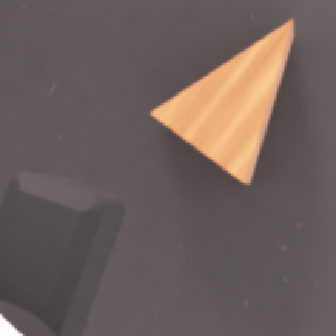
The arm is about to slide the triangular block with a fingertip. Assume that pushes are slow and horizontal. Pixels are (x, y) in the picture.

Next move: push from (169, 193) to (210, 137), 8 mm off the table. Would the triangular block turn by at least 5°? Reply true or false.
false

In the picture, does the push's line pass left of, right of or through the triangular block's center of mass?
Through it

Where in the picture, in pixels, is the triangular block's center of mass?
(232, 109)
